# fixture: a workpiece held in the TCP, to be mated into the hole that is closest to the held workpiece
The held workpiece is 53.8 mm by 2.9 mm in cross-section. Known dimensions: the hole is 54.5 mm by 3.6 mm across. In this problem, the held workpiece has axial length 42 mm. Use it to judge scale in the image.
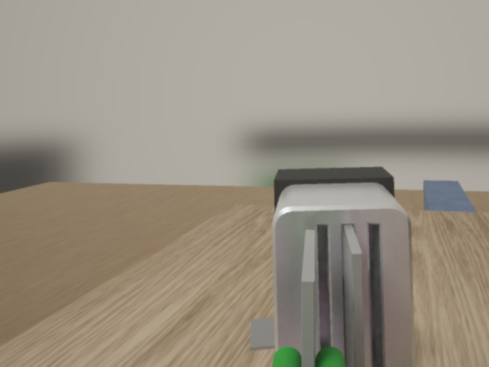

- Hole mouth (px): (324, 307)
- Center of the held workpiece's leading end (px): (310, 317)
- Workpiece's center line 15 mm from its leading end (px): (310, 342)
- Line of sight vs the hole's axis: 26°
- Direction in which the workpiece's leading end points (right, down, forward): [0.02, 0.04, 1.00]
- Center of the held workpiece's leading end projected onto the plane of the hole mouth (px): (310, 301)
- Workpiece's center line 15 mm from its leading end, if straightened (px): (311, 344)
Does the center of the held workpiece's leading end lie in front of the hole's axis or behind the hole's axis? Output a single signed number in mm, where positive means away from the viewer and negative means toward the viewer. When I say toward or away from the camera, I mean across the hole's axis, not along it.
-2
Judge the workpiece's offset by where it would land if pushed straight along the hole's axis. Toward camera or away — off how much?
2 mm toward the camera.
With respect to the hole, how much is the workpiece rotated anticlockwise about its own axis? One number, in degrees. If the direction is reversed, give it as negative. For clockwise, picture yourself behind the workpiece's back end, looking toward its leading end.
-1
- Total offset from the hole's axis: 5 mm
